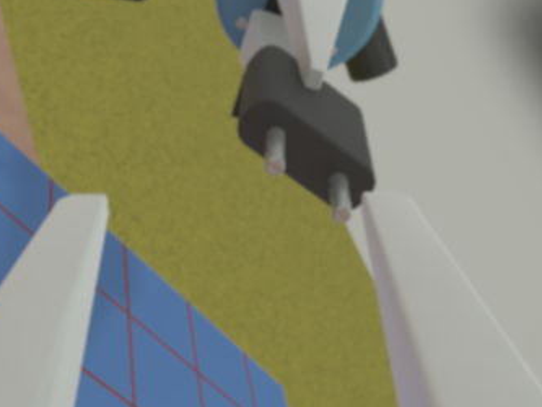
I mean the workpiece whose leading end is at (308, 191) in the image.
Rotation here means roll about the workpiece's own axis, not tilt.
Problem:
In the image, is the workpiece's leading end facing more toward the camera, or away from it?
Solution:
Toward
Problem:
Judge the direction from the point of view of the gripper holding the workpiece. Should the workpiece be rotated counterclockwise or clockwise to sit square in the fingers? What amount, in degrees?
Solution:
Clockwise, 21 deg
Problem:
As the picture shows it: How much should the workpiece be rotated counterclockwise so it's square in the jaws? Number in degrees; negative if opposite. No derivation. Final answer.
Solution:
21
